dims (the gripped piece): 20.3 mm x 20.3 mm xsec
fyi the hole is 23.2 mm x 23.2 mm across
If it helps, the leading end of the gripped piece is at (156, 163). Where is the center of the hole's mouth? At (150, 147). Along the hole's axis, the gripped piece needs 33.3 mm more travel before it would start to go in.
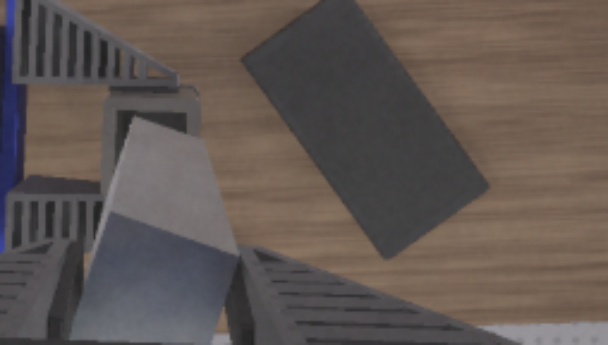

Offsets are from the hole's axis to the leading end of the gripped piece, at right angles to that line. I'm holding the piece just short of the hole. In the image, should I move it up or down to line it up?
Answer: down
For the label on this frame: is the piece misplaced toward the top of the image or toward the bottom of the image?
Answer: Top
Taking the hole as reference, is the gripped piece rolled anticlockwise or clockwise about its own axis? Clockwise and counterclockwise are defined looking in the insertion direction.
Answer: Clockwise
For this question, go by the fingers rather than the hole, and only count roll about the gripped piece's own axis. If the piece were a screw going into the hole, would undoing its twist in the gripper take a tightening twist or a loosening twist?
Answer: It would take a loosening twist of 17.1 degrees.
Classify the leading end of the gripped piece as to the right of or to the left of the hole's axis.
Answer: Right
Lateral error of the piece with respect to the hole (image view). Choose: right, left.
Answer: Right
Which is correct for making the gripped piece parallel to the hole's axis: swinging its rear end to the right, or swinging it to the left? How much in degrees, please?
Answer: Left, 0.6°
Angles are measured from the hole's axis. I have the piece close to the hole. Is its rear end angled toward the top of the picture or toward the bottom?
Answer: Bottom
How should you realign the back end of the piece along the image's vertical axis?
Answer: Tilt it up
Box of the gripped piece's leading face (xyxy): [110, 116, 204, 211]
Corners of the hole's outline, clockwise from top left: (116, 110), (187, 112), (185, 185), (113, 182)
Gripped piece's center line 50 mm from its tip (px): (155, 223)
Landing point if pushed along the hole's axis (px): (158, 142)
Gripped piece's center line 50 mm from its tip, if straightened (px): (152, 214)
